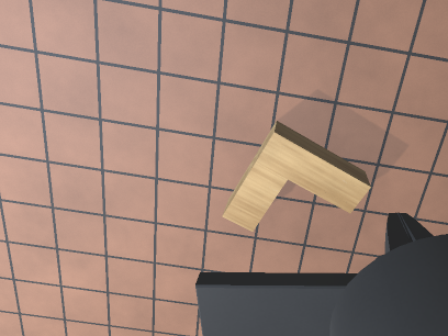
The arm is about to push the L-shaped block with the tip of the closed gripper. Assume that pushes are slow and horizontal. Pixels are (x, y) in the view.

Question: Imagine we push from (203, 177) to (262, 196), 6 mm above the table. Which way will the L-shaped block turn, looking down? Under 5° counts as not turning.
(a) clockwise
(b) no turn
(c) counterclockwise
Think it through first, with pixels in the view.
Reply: In the view, it goes mostly right.
The center of mass is at (290, 176). Projected to the push's height, it's at (290, 171).
The push's line passes below the center of mass.
Pushing right, below the center of mass, turns it counterclockwise.
Answer: c
